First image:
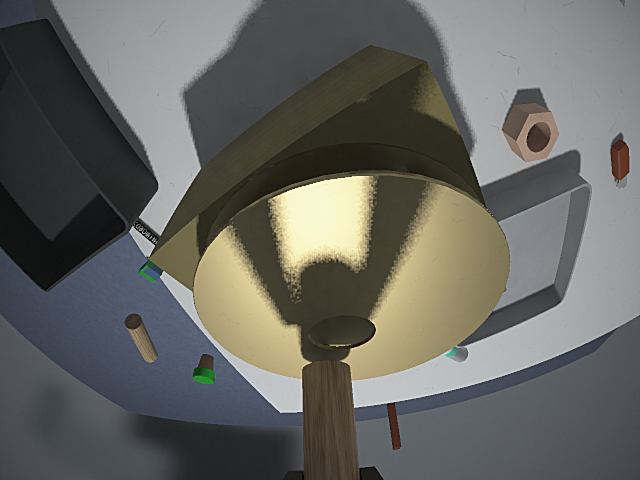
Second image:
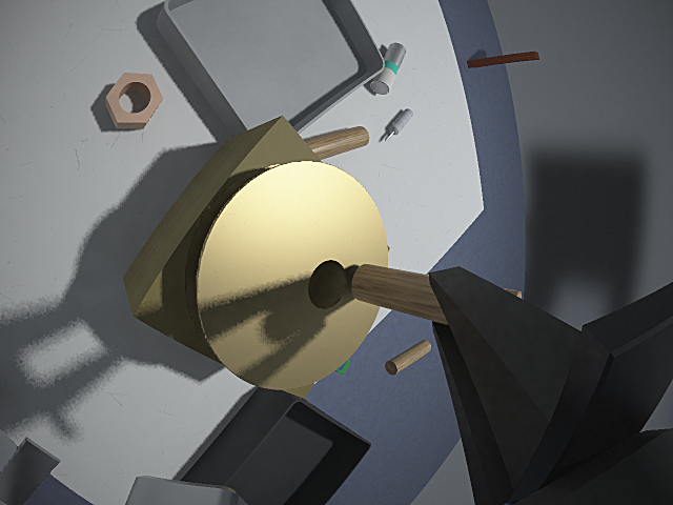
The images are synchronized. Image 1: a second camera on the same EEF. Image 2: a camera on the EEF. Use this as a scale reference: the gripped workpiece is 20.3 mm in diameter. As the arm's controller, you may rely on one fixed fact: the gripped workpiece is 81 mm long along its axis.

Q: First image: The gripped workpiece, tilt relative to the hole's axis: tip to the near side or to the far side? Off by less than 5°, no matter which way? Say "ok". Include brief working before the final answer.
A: If it were straight, the gripped workpiece would be seen about 66° from end-on
It's seen about 69° from end-on
Its rear end leans 69 - 66 = 3° to the far side, so its tip points to the near side
Answer: ok

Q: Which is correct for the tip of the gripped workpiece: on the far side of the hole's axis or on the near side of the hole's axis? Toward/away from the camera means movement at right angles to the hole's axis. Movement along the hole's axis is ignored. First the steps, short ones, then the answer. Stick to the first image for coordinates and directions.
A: The first image: tip at [326, 369], hole at [342, 334]
The second image: tip at [364, 282], hole at [328, 285]
Let g be the gap along the axis, d the offset away from the first image's camera, and s the offset to the right in the first image
s ≈ -7.3 mm
In the first image it looks 14.6 mm out along the axis: 0.86 g + 0.51 d + 0.02 s = 14.6
In the second image it looks -7.2 mm across the axis (down is positive): -0.66 d - 0.75 s = -7.2
Solving: g = 5.8 mm, d = 19.2 mm
Answer: Far side
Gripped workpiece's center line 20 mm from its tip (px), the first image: [328, 414]
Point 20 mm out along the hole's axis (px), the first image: [346, 382]
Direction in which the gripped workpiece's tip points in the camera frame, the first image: [-0.04, -0.68, 0.73]
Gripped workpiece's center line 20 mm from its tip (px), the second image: [394, 289]
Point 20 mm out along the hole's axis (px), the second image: [356, 294]
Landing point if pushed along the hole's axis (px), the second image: [356, 280]
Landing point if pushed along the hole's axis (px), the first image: [325, 357]
